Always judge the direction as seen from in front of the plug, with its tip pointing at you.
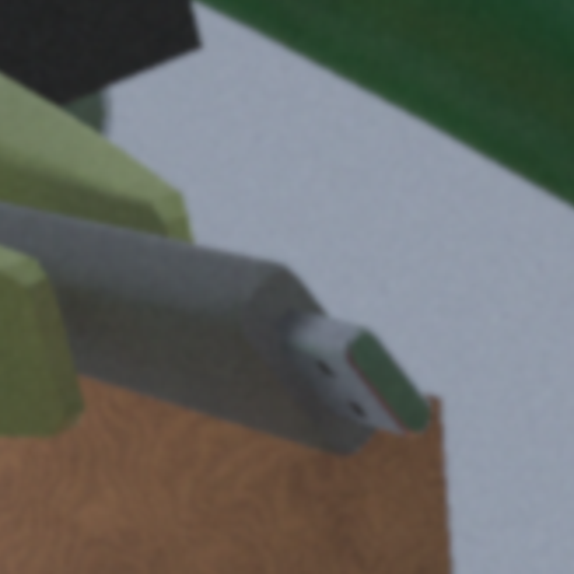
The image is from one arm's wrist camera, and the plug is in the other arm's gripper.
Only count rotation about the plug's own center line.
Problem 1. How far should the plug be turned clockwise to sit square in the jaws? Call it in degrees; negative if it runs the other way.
25

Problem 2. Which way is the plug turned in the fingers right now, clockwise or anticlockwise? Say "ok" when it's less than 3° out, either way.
anticlockwise
